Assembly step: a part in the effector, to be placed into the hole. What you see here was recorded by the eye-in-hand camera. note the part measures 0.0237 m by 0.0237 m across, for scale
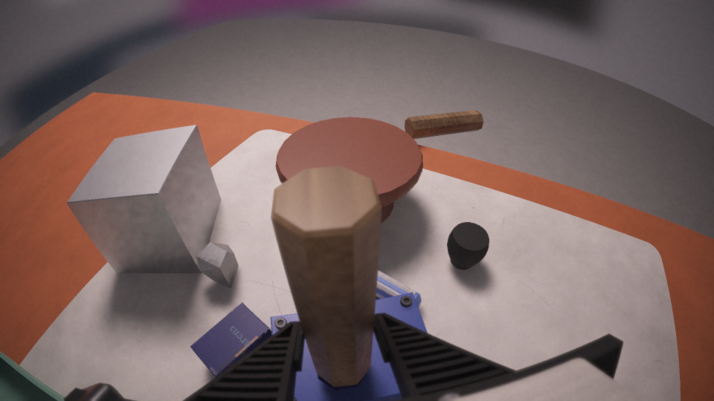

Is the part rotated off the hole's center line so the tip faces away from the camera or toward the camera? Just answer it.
toward

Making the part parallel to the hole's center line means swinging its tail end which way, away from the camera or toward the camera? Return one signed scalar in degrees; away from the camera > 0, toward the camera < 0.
-3

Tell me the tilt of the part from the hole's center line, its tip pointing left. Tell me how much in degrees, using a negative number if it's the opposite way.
0

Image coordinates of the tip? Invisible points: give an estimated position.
(342, 362)

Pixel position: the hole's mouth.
(341, 365)

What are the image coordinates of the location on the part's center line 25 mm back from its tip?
(339, 339)

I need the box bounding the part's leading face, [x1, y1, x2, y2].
[318, 340, 367, 384]

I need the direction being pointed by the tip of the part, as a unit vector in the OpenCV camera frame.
[0.01, 0.77, 0.64]

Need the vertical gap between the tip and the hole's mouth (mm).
6

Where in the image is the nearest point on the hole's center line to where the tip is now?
(341, 360)

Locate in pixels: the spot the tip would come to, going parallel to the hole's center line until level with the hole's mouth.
(343, 366)

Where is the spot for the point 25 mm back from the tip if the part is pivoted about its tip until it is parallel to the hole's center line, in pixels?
(340, 341)

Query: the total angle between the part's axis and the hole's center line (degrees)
3
